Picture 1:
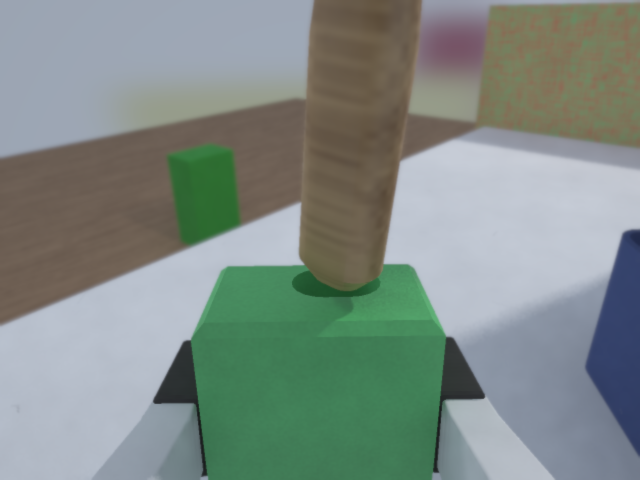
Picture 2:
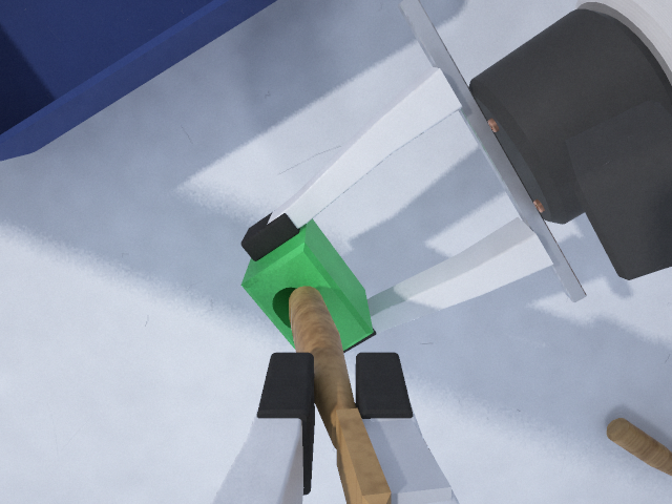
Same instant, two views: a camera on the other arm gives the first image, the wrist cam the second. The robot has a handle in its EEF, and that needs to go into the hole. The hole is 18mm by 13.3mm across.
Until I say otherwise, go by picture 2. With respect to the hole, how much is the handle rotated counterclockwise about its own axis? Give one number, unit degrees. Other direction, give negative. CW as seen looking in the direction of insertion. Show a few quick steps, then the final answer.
Across its leading end, its midline runs from (294, 306) to (314, 305)
Matched to the hole, that would run from (296, 311) to (312, 299)
So it's rolled about 35° clockwise
Answer: -35

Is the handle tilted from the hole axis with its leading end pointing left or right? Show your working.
Leading end at (304, 305)
50 mm back along its center line: (322, 360)
If it were straight, that would be at (298, 392)
The difference has a component of 20.5 px right
At about 3.91 px/mm, that's 20.5 / 3.91 = 5.2 mm
Its rear end leans asin(5.2 / 50) = 6° that way, so its leading end points left
Answer: left

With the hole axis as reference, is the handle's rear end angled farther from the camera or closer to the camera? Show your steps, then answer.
Leading end at (304, 305)
50 mm back along its center line: (322, 360)
If it were straight, that would be at (298, 392)
The difference has a component of 30.8 px closer to the camera
At about 3.34 px/mm, that's 30.8 / 3.34 = 9.2 mm
Its rear end leans asin(9.2 / 50) = 11° that way, so its leading end points farther from the camera
Answer: closer

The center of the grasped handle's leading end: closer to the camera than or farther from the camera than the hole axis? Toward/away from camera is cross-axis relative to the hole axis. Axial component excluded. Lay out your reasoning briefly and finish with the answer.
Picture 2: leading end at (304, 305), hole at (294, 309)
Picture 1: leading end at (338, 276), hole at (336, 281)
Let g be the gap along the axis, d the offset away from picture 2's camera, and s the offset to the right in picture 2
s ≈ 3.5 mm
In picture 2 it looks -1.5 mm out along the axis: 0.45 g + 0.89 d - 0.02 s = -1.5
In picture 1 it looks 1.0 mm out along the axis: 0.9 g + 0.27 d - 0.34 s = 1.0
Solving: g = 3.4 mm, d = -3.3 mm
Answer: closer
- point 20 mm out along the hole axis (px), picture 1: (336, 185)
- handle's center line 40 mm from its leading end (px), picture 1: (361, 57)
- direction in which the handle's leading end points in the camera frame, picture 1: [-0.06, 0.84, 0.53]
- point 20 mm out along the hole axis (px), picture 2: (291, 337)
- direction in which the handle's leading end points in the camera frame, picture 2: [-0.15, -0.17, 0.97]
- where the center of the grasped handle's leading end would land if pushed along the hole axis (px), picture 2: (305, 301)
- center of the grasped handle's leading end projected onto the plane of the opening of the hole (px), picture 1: (338, 292)
